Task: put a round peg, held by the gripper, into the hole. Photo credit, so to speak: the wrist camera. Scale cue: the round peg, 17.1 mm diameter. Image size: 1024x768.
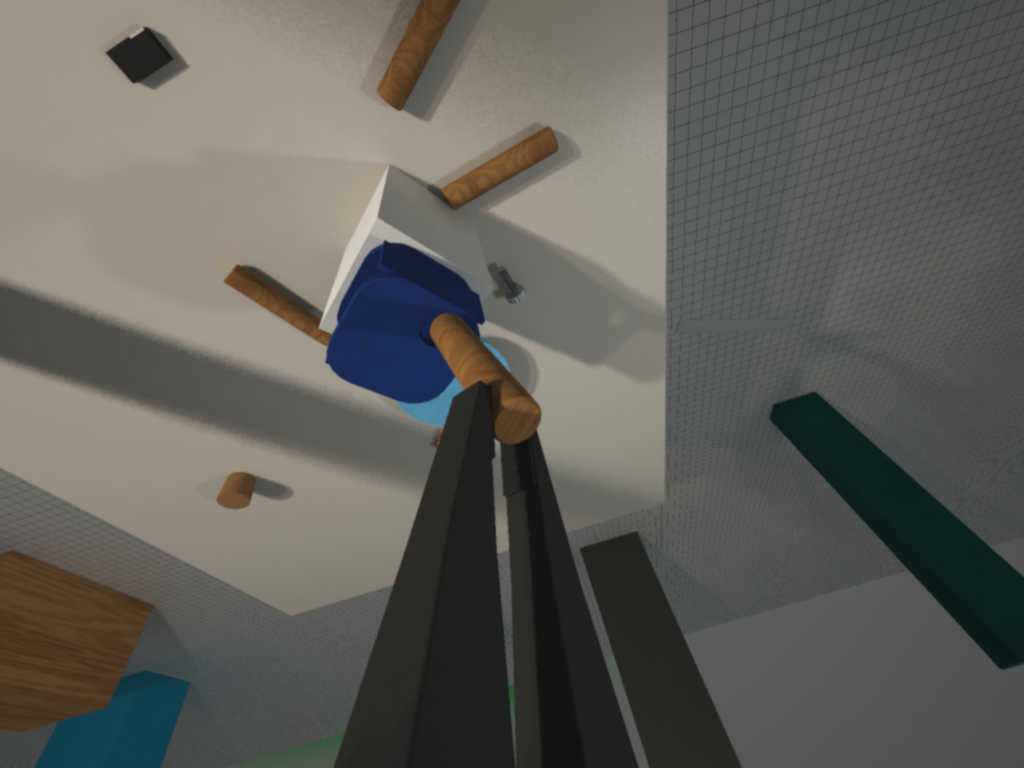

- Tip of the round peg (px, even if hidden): (447, 329)
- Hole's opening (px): (437, 332)
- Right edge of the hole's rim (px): (456, 331)
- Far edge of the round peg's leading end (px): (449, 343)
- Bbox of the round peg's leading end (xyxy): [431, 314, 462, 344]
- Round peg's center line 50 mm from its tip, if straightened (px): (454, 399)
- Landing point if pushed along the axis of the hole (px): (446, 324)

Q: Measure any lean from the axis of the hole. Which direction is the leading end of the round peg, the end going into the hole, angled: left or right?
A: left

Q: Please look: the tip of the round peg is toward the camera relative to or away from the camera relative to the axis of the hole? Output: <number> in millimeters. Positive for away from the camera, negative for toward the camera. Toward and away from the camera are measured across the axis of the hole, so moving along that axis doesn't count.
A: -4.4

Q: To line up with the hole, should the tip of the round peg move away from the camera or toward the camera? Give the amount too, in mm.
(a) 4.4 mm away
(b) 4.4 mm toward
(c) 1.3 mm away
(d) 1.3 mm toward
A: a

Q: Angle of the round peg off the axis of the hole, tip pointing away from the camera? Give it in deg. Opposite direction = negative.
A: 12
